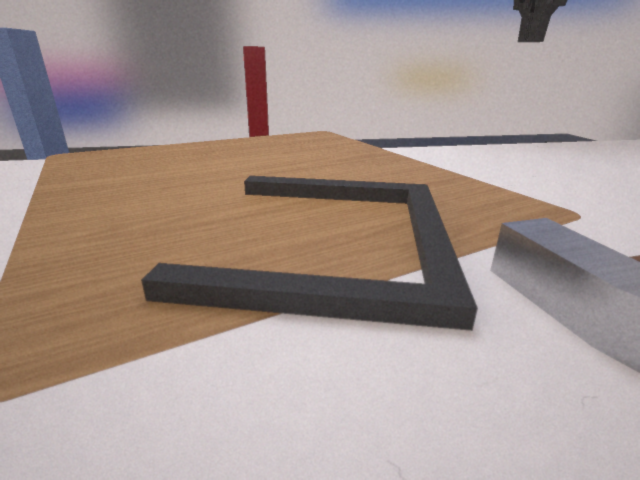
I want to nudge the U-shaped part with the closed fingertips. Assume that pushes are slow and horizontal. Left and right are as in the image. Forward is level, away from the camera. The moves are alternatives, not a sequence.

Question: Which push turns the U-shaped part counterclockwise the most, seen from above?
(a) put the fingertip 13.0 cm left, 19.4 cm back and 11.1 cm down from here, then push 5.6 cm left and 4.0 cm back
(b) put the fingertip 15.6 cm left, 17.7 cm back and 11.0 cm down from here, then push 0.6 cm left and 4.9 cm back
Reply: (a)
